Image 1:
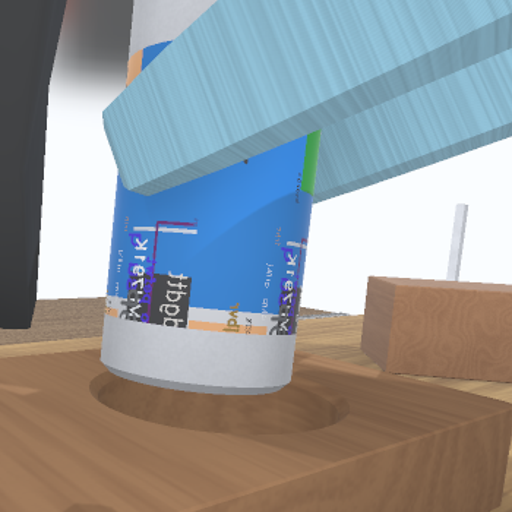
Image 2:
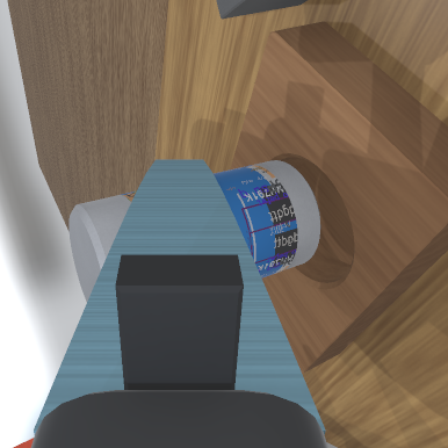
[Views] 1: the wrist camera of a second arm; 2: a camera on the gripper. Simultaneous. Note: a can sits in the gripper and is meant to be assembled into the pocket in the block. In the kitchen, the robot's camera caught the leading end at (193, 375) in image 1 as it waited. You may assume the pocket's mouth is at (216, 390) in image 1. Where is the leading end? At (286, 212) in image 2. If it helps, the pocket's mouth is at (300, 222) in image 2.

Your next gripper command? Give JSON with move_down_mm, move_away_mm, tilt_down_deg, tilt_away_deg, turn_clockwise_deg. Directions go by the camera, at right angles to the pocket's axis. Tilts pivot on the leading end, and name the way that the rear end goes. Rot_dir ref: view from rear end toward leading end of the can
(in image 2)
{"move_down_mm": 6.0, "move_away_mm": -4.0, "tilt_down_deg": 4, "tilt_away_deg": 3, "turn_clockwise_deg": 0}
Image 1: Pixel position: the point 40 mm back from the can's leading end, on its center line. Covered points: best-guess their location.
(211, 203)
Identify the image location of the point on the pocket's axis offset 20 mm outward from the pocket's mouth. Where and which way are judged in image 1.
(223, 303)
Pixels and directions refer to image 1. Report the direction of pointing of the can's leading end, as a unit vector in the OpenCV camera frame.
[-0.10, 0.99, 0.08]
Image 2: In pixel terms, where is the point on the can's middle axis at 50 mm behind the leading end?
(179, 242)
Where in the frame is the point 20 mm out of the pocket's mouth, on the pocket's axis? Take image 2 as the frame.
(260, 238)
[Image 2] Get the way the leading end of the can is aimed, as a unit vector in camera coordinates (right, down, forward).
[0.89, -0.23, 0.40]
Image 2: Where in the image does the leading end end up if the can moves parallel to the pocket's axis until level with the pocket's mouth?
(289, 210)
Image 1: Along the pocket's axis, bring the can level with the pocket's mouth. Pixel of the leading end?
(193, 383)
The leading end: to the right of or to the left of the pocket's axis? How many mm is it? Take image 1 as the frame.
left, 6 mm
